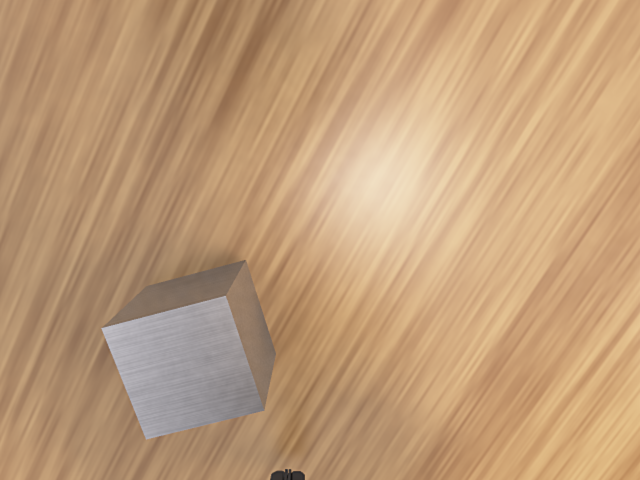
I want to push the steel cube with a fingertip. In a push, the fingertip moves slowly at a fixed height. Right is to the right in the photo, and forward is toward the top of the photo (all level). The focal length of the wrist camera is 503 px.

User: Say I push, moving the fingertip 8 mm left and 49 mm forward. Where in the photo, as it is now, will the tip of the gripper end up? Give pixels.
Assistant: [256, 322]

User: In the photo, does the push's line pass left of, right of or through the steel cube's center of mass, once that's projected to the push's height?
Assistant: Right of it

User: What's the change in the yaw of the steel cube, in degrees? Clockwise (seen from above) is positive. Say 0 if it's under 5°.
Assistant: -35

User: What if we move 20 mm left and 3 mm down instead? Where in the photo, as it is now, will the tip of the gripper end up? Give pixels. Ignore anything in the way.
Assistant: [221, 471]
